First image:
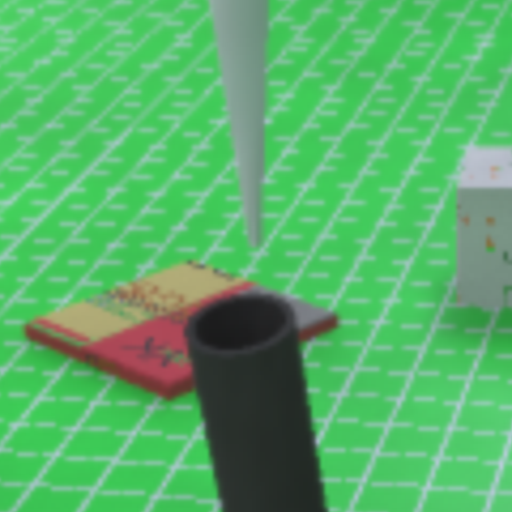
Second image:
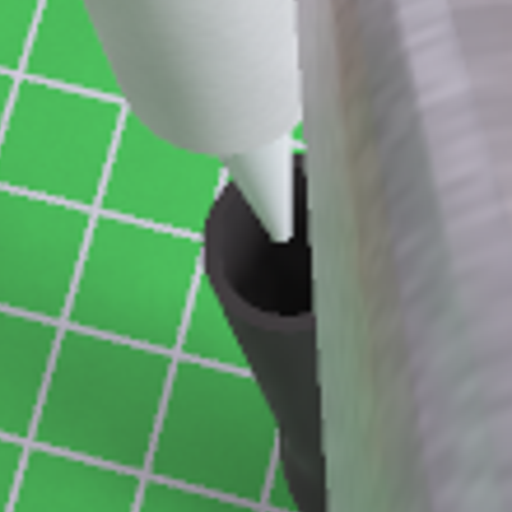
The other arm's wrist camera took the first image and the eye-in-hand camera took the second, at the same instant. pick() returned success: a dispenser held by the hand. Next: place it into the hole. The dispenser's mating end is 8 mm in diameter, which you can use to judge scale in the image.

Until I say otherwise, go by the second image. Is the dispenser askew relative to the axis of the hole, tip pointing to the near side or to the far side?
far side
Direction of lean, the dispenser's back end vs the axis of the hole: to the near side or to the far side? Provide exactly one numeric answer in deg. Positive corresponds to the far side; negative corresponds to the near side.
-6.3
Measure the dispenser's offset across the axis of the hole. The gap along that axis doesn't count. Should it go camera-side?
No.
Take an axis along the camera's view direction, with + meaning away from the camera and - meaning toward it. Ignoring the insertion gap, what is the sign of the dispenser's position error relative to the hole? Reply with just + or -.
-
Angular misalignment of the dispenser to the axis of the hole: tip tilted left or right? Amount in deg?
left, 1.5 degrees
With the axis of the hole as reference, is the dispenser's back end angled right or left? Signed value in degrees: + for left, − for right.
-1.5
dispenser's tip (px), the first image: x=255, y=244
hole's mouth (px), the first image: x=239, y=323
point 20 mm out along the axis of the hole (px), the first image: x=213, y=186
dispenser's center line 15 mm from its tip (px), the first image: x=247, y=132
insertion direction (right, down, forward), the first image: [0.13, 0.76, 0.64]
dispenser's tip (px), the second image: x=281, y=231
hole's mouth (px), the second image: x=292, y=240
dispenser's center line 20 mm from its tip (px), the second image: x=253, y=144
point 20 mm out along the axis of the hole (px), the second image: x=250, y=134
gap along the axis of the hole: 10.8 mm
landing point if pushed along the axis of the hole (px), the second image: x=303, y=285
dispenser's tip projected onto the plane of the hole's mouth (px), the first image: x=267, y=316
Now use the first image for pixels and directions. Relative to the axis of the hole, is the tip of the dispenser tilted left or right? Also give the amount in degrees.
left, 5.7 degrees
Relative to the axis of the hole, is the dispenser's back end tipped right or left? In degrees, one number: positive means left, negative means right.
-5.7
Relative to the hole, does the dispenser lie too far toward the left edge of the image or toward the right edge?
It lies too far toward the right edge.
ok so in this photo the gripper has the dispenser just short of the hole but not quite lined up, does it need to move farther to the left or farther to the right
farther to the left
